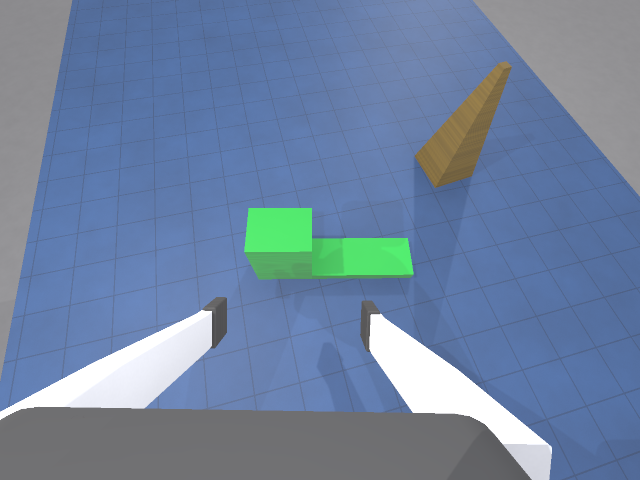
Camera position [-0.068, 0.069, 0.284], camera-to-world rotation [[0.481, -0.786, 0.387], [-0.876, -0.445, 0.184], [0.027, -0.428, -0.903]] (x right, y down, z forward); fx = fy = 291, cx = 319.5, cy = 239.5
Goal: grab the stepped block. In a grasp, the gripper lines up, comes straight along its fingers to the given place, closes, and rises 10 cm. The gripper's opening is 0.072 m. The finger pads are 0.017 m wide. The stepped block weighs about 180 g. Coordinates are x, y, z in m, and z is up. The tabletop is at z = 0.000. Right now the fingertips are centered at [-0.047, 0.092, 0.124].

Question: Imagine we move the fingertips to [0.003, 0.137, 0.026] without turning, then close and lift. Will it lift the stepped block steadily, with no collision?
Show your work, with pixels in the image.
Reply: Open fingertips: [247, 264] and [323, 266]
Their height above the table: 0.026 m
Way in: clear.
The fingers overlap it by 0.027 m from their tips.
Width at the pads: 0.054 m
Once gripped, the pads press on it head-on.
Weight: about 180 g
Center of mass: [301, 249]
The pads can hold that.
Answer: Yes

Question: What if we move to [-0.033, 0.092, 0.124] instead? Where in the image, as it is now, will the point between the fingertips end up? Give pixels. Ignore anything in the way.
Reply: [307, 294]

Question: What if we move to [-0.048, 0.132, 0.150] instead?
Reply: [218, 267]

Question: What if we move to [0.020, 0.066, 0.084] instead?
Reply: [373, 263]

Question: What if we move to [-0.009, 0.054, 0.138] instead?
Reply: [391, 283]

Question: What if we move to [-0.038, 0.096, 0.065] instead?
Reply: [299, 317]

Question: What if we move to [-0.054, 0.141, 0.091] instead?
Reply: [227, 299]

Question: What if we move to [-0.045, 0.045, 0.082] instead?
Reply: [361, 362]
